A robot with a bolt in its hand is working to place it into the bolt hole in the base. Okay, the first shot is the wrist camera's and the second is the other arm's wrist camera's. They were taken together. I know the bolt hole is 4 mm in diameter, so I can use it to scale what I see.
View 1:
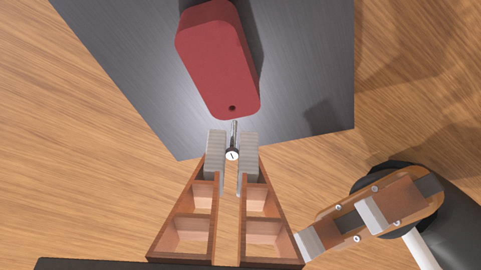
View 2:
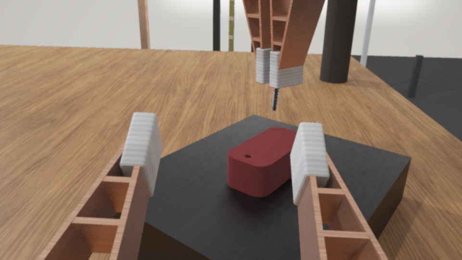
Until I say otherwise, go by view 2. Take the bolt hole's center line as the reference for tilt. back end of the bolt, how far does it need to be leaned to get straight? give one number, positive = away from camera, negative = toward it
-6°

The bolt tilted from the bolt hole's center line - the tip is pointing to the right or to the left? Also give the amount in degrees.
4 degrees left

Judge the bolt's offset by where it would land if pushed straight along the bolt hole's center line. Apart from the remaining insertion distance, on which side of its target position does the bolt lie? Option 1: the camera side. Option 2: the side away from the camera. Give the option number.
2

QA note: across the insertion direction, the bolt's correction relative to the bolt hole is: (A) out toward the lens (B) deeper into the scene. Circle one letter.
A
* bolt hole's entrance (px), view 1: [232, 108]
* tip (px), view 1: [234, 122]
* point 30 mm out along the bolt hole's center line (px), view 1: [231, 149]
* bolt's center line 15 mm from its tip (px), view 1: [232, 144]
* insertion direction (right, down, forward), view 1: [0.00, -0.77, 0.64]
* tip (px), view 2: [273, 110]
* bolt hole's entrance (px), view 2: [248, 155]
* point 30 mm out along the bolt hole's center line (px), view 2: [250, 109]
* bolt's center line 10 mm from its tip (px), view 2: [276, 93]
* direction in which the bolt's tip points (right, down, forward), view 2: [-0.10, 0.95, 0.29]
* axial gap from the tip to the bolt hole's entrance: 27 mm
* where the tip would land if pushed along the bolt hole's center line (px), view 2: [271, 150]
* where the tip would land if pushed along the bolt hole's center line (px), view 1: [235, 85]

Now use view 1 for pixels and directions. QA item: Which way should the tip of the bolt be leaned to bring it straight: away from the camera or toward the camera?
The tip should be leaned 7° toward the camera.

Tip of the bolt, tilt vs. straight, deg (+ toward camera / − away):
-7°
